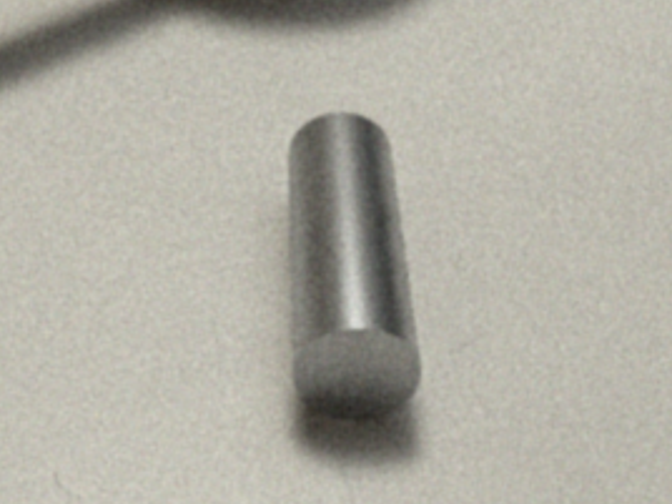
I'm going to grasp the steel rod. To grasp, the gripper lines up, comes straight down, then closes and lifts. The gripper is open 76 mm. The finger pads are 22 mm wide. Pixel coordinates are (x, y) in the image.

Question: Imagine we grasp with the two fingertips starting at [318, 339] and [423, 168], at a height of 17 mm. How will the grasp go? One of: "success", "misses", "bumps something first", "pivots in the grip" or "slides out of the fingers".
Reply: bumps something first
